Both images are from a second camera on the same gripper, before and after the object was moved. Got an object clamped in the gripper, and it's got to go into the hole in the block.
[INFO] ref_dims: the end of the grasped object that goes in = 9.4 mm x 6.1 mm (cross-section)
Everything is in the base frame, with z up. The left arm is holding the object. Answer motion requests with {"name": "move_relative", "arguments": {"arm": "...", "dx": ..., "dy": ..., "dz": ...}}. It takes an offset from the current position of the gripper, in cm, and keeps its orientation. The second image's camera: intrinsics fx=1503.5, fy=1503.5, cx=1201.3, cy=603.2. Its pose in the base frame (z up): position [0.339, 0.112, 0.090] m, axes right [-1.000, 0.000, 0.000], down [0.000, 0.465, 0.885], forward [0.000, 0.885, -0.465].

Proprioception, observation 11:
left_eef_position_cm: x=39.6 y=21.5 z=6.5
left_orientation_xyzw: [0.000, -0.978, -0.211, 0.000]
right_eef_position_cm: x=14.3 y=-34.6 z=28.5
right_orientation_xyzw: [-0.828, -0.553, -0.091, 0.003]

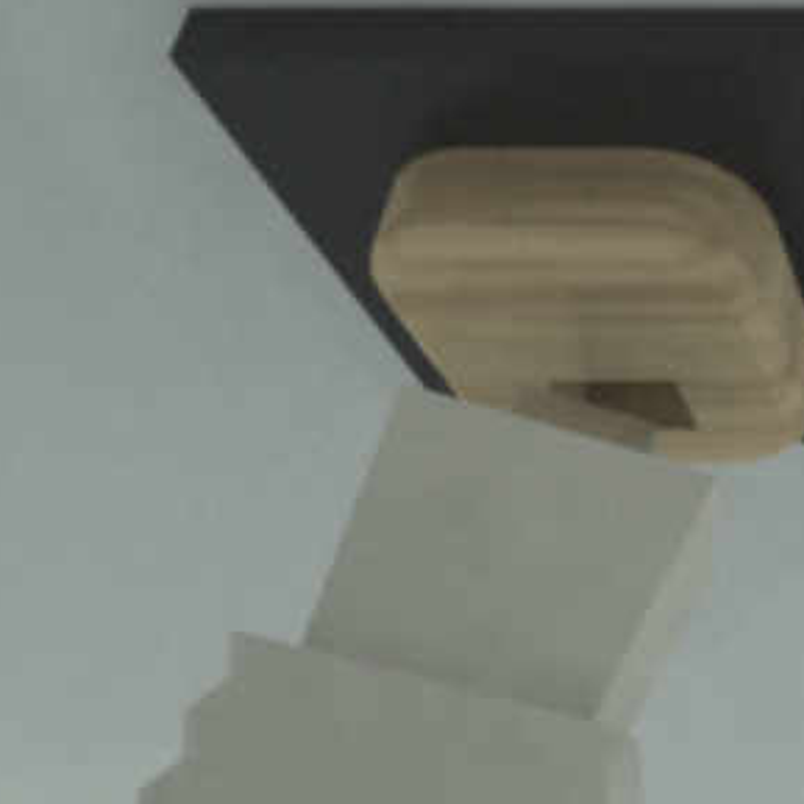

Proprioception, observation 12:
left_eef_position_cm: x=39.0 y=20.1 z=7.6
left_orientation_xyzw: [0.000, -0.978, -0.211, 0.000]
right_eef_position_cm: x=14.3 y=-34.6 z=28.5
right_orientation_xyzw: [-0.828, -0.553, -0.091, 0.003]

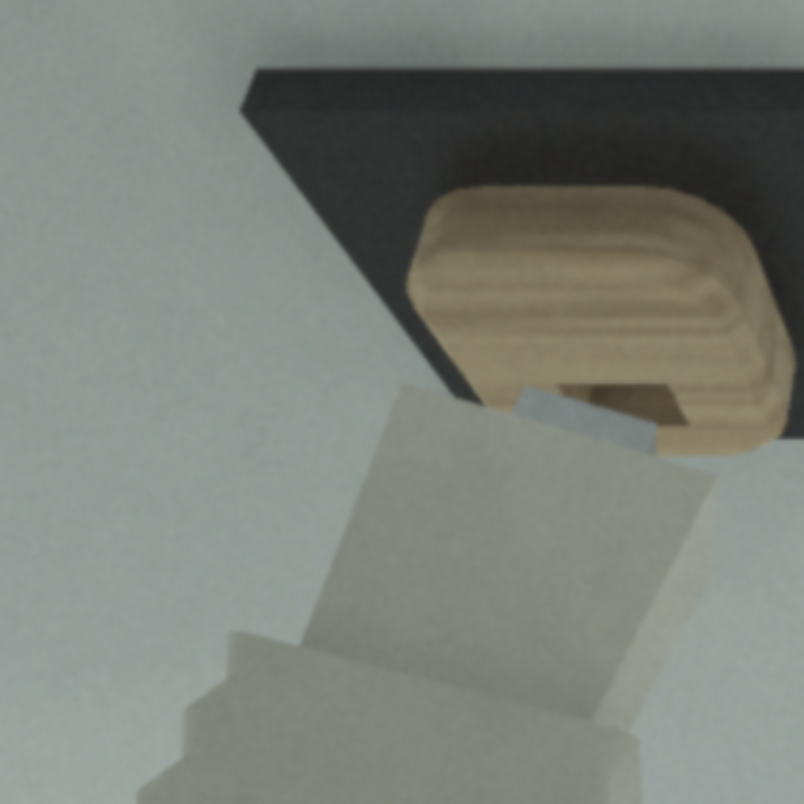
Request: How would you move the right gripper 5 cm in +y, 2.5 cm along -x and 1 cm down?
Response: {"name": "move_relative", "arguments": {"arm": "right", "dx": -2.5, "dy": 5.0, "dz": -1.0}}
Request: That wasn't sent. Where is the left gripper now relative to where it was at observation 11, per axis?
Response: x=-0.6 y=-1.4 z=1.1
